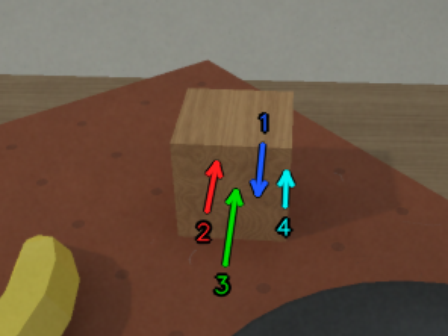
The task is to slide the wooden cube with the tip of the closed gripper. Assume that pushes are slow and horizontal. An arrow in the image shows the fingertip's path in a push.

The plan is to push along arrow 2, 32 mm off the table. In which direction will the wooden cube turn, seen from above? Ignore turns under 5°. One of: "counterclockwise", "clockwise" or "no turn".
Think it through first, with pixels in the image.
The push goes from (207, 211) to (216, 163).
In the image, it goes mostly up.
The center of mass is at (236, 163).
The push's line passes left of the center of mass.
Pushing up, left of the center of mass, turns it clockwise.
Answer: clockwise
